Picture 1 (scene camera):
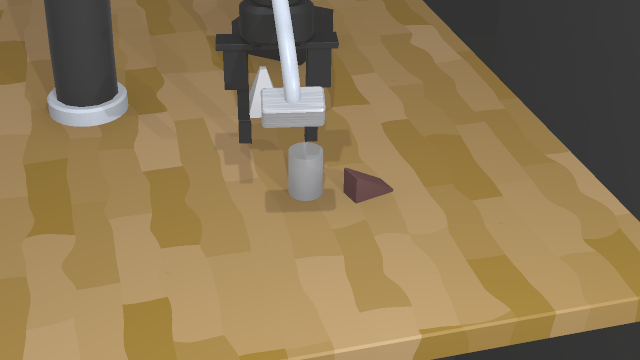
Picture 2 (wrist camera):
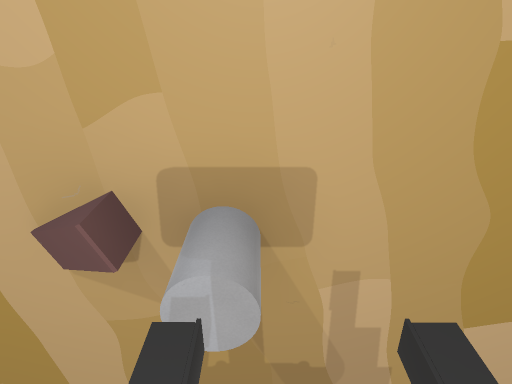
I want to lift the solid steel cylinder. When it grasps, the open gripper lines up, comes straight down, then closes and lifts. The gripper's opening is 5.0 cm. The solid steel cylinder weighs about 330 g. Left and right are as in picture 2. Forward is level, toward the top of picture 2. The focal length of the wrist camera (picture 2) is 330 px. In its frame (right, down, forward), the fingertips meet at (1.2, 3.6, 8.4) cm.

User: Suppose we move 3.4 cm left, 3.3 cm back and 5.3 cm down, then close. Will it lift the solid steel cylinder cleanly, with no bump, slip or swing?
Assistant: No.

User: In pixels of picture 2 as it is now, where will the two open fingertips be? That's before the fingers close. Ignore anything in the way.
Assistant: (149, 290) and (262, 290)

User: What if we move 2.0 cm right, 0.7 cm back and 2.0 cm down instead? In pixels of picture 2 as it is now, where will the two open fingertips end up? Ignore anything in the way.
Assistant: (278, 299) and (436, 299)
